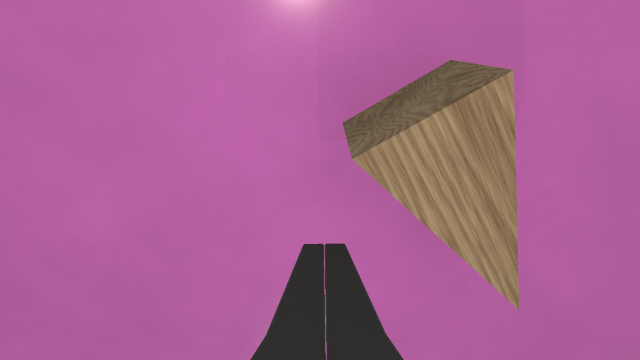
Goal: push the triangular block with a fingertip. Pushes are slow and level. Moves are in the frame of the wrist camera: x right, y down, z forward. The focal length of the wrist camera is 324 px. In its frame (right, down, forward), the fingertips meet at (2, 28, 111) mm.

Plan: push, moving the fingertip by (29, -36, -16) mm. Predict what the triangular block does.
It slides, and turns clockwise by about 40° (seen from above).

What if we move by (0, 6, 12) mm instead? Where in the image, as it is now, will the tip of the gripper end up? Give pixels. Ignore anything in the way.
(324, 269)

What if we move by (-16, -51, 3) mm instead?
(277, 114)

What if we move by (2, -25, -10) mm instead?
(330, 187)

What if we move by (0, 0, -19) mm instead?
(325, 278)

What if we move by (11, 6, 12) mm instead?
(353, 267)
